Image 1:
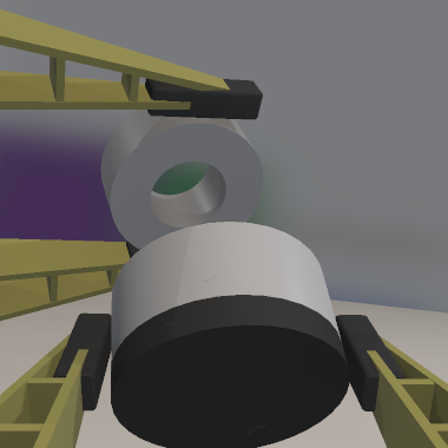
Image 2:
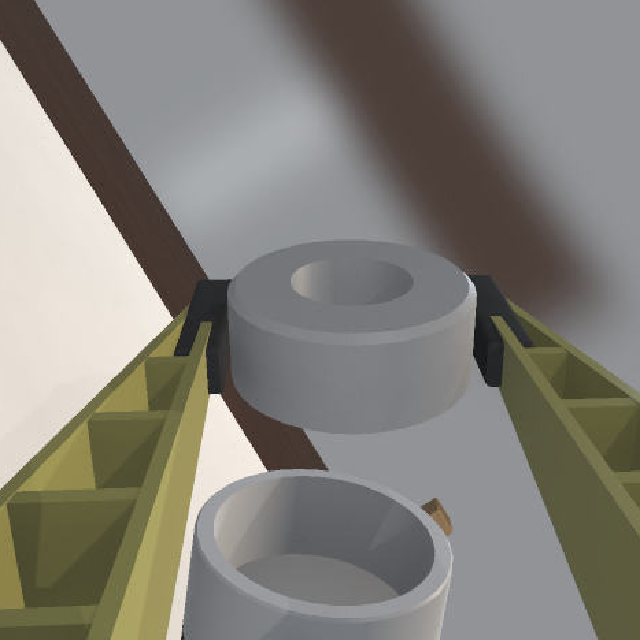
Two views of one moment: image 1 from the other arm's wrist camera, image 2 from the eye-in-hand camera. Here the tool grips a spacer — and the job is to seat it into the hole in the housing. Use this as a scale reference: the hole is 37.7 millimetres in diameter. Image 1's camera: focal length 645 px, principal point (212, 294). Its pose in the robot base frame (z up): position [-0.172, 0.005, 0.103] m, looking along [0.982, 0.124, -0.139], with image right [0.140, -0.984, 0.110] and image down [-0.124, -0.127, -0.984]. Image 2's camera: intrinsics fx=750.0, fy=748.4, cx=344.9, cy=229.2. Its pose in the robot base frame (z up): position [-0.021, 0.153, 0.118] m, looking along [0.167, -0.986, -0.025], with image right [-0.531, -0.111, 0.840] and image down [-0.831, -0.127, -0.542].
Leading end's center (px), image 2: (351, 364)

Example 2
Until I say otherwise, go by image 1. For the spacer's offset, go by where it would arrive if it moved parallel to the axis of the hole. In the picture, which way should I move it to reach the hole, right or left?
right

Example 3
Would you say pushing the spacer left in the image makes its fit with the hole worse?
Yes
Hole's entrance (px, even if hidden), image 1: (218, 297)
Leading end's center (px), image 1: (188, 195)

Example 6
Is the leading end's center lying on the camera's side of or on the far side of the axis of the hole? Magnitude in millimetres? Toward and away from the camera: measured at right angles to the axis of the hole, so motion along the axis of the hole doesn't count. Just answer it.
Camera's side, 1 mm
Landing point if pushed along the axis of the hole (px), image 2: (323, 545)

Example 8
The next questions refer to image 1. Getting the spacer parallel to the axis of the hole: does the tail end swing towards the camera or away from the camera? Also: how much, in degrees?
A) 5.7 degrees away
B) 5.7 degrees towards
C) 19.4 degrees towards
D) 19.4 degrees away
B

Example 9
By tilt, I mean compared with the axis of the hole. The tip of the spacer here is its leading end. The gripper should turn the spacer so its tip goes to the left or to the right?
So the tip goes to the left.

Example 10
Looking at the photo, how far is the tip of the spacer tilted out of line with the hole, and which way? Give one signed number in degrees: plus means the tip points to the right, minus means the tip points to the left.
11.4°
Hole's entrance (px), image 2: (325, 531)
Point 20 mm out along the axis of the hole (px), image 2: (341, 422)
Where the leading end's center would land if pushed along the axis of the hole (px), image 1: (199, 297)

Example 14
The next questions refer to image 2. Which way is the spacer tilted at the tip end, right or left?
Right

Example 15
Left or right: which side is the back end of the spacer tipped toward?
Left
